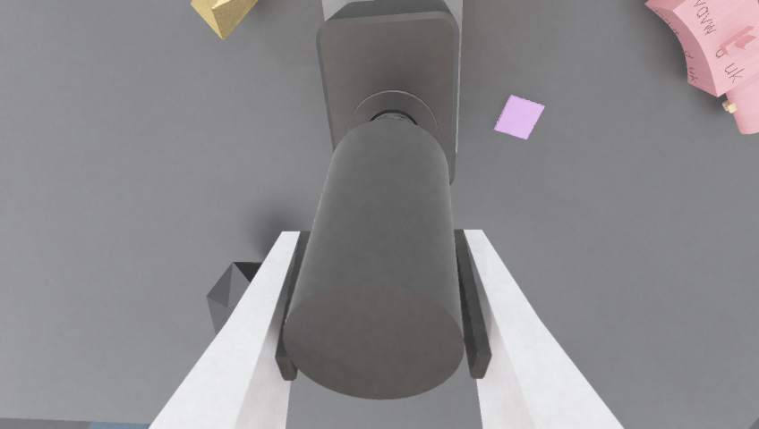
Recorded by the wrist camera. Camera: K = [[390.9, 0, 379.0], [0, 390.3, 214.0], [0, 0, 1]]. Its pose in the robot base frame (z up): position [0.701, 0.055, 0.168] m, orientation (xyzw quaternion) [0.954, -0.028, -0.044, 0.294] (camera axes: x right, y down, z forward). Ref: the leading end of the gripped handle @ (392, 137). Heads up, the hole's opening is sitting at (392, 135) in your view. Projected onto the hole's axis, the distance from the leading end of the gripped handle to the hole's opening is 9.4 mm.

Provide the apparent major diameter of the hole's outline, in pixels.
54
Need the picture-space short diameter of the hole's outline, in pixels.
51
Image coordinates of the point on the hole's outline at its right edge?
(419, 138)
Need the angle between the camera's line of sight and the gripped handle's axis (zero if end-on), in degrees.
23
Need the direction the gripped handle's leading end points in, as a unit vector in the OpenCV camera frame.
[0.06, -0.56, 0.83]
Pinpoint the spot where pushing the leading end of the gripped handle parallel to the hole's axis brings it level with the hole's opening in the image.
(393, 125)
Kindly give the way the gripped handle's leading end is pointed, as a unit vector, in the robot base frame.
[0.00, -0.01, -1.00]
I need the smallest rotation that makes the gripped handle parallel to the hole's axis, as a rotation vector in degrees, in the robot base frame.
[0, 0, 0]
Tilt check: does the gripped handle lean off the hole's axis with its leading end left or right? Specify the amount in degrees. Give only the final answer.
0°
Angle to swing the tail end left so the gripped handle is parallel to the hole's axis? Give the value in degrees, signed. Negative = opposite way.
0
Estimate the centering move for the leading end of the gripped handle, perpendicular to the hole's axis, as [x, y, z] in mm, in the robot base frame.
[-0.5, -3.4, 0.0]
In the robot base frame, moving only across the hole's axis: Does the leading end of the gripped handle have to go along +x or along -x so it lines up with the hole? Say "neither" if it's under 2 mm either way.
neither
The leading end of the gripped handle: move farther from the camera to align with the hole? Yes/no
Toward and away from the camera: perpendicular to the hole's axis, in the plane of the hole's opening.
Yes
